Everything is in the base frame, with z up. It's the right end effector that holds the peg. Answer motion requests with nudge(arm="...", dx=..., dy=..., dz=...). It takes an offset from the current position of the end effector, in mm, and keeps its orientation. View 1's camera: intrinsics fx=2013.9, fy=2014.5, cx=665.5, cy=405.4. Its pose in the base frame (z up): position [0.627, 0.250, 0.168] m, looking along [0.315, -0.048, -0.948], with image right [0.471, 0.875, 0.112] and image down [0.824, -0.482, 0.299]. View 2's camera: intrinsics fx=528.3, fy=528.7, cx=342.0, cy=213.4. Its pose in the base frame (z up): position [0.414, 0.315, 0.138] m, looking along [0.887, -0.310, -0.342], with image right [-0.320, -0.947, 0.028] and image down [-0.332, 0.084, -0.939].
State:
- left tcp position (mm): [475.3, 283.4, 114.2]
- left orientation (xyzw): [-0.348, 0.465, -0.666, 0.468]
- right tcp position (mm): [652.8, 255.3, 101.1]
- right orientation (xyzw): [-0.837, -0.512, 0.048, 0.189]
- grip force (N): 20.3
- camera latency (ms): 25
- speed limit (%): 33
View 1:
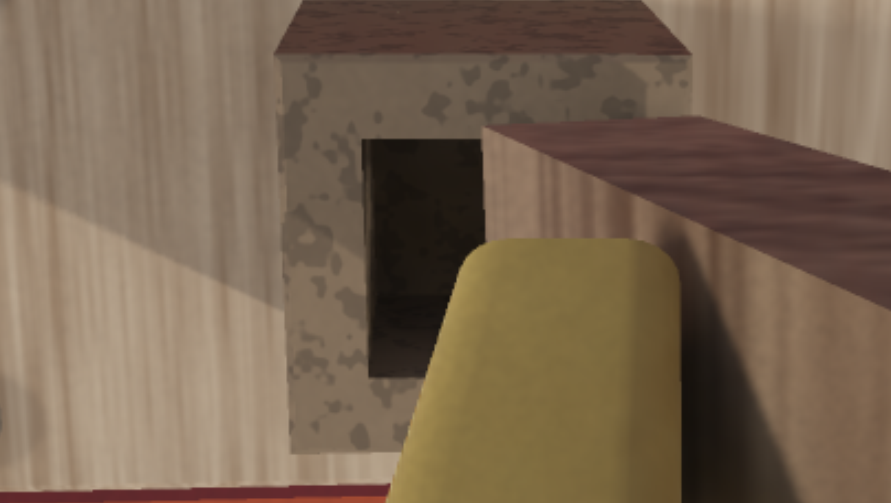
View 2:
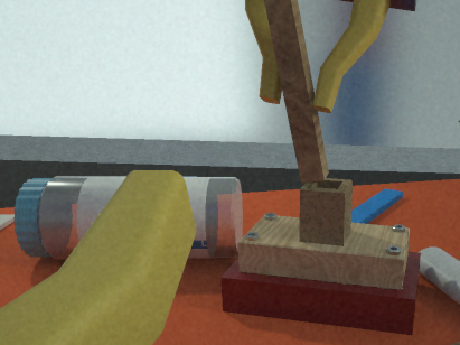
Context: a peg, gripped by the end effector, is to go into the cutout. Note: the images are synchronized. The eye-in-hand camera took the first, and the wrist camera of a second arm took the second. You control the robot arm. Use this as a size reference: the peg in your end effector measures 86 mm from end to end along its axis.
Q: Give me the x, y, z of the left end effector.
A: [475.3, 283.4, 114.2]
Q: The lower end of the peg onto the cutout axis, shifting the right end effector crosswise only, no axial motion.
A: nudge(arm="right", dx=-0.6, dy=-5.7, dz=0.0)
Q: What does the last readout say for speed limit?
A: 33%
